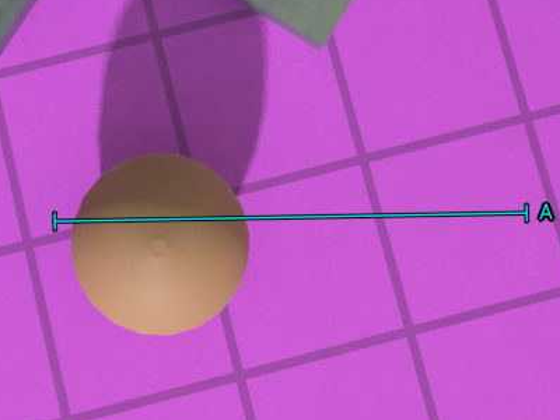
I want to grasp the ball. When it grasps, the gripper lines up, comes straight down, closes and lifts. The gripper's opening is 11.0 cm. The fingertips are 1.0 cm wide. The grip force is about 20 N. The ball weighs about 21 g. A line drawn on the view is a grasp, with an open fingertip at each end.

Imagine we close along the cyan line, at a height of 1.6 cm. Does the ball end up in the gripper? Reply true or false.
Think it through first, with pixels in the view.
Open fingertips: (54, 221) and (526, 213)
Way in: clear.
The fingers overlap it by 2.4 cm from their tips.
Width at the pads: 3.9 cm
Once gripped, the pads press on it about 5° from head-on.
Weight: about 21 g
Center of mass: (160, 242), 0.5 cm horizontally from the middle of where it's gripped
The pads can hold that.
Answer: true
